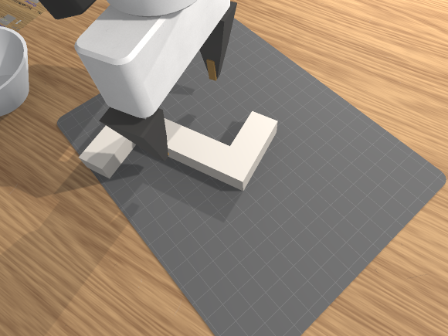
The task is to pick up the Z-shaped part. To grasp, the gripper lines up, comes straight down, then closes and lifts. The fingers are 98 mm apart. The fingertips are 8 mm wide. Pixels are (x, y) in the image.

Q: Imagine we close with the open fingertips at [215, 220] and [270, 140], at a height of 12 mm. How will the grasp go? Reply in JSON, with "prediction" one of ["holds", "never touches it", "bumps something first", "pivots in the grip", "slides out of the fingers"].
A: {"prediction": "bumps something first"}
